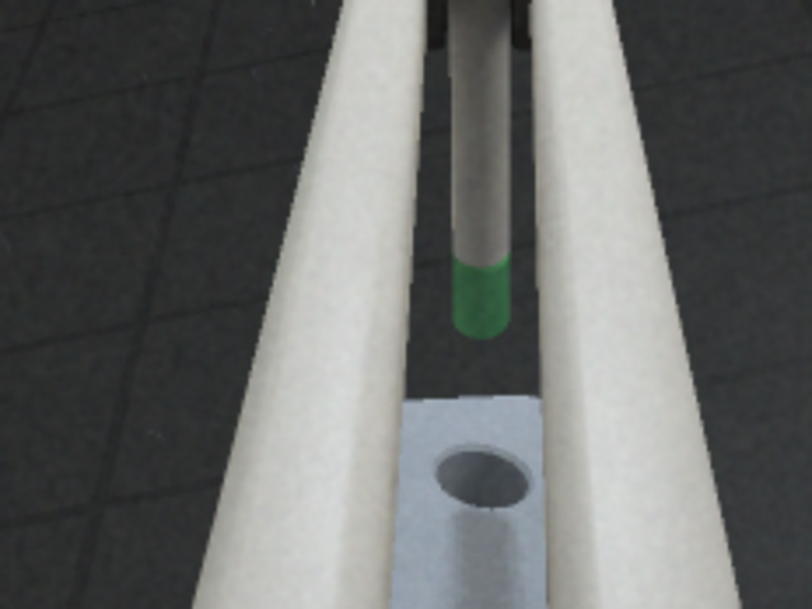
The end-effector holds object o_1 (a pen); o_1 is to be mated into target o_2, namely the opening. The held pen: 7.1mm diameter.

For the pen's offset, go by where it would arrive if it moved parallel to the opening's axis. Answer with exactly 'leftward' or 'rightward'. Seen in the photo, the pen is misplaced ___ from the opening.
leftward
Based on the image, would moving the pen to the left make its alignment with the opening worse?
Yes
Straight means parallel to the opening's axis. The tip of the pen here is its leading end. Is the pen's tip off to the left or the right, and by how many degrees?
The right, 7°
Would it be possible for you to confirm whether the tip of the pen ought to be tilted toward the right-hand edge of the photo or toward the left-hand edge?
It ought to be tilted toward the left-hand edge.
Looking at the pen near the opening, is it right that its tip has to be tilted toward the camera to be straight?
Yes
